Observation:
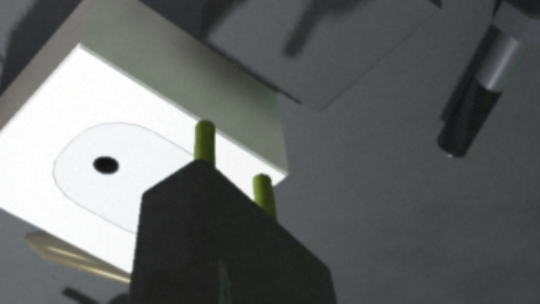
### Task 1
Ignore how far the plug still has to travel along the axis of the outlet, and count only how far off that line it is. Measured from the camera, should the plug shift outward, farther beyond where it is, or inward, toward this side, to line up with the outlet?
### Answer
Outward
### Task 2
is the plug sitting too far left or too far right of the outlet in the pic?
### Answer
too far right
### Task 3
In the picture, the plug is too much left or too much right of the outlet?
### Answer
Too much right
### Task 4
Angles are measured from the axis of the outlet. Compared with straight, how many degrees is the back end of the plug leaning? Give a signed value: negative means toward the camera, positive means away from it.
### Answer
-3°
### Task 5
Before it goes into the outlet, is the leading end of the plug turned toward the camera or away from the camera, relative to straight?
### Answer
away
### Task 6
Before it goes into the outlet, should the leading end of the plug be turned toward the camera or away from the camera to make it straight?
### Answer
toward
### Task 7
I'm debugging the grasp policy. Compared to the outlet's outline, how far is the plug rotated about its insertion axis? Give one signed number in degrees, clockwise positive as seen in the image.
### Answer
10°
